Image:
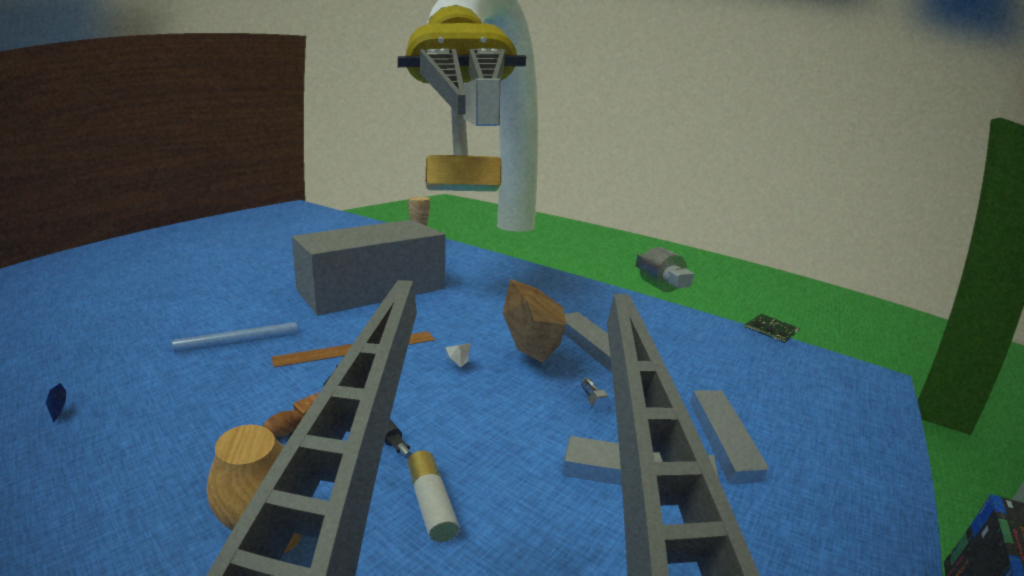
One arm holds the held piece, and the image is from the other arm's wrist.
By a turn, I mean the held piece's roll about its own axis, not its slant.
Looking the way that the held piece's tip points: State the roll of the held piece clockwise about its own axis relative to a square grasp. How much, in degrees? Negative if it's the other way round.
0
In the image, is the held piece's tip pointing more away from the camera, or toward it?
Toward
